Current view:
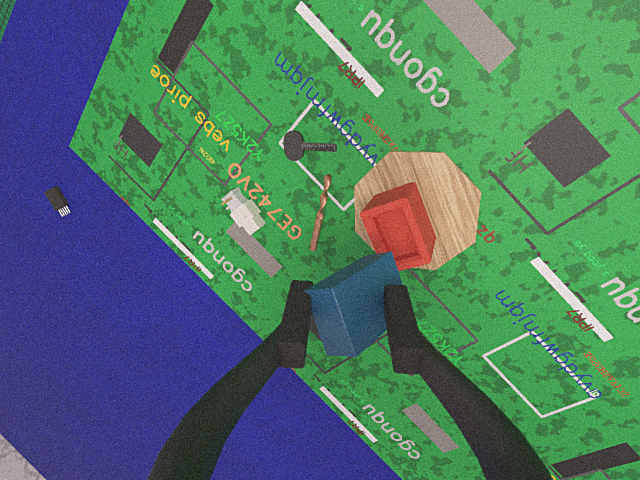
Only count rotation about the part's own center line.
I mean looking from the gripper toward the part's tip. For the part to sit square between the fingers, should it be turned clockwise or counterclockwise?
clockwise
